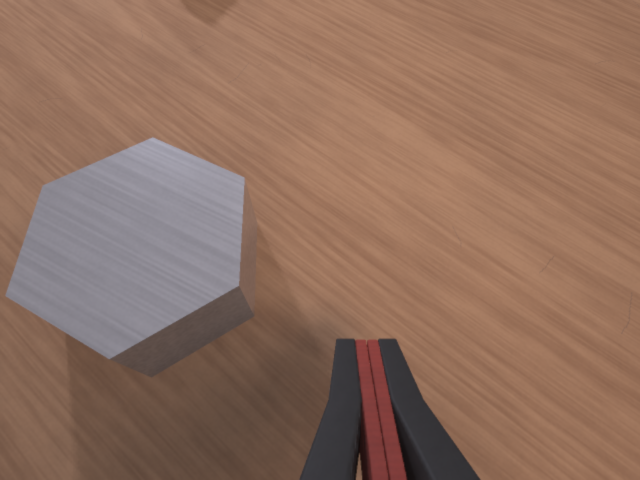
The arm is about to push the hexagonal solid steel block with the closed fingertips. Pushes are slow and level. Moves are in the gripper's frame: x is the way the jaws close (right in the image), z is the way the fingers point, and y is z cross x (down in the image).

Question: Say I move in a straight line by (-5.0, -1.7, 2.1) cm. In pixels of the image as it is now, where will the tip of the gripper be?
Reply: (170, 259)

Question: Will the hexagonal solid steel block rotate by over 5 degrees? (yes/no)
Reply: no
